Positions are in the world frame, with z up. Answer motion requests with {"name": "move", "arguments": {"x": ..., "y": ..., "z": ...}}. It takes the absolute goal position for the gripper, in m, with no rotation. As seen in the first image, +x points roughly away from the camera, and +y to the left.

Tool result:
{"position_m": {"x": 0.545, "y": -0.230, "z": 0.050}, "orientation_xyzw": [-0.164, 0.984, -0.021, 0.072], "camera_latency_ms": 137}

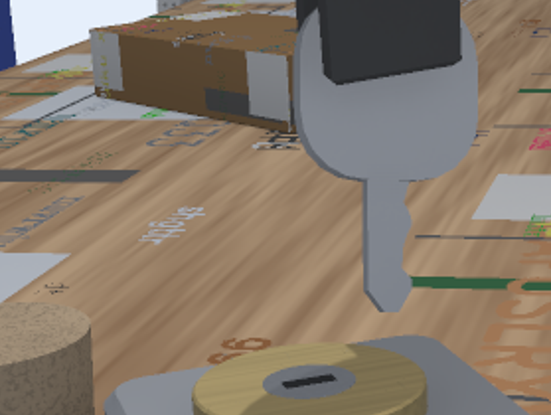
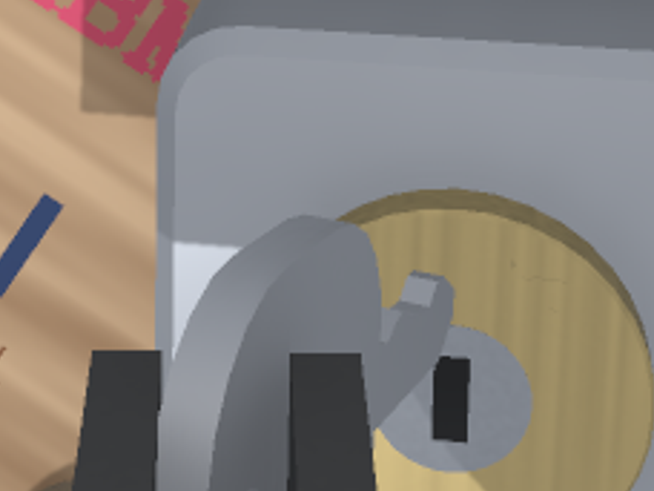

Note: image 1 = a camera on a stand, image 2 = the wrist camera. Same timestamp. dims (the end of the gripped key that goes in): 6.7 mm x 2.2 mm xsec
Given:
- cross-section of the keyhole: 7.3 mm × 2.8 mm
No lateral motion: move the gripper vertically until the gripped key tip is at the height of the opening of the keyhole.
{"name": "move", "arguments": {"x": 0.545, "y": -0.230, "z": 0.042}}

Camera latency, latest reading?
137 ms
